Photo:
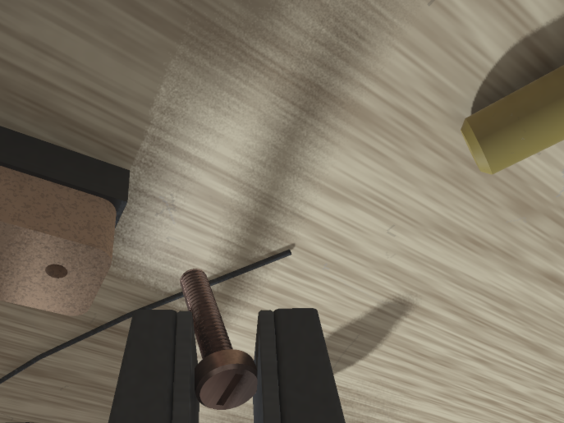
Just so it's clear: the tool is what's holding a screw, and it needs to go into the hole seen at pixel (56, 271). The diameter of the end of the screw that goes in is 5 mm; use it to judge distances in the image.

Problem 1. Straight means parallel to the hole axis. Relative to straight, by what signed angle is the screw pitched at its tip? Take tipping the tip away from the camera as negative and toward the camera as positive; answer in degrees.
-14°

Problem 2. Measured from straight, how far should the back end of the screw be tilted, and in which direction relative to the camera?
14°, away from the camera

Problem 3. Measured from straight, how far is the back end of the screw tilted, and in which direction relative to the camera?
14°, toward the camera

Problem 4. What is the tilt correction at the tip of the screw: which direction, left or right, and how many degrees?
Right, 8°

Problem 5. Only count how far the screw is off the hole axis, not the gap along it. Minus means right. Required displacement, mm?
28 mm

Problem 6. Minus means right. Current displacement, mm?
-28 mm

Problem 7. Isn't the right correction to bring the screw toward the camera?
No

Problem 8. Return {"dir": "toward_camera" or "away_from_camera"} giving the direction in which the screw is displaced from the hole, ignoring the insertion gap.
{"dir": "toward_camera"}

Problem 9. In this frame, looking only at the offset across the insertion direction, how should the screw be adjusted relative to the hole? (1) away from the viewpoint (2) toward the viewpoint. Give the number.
1
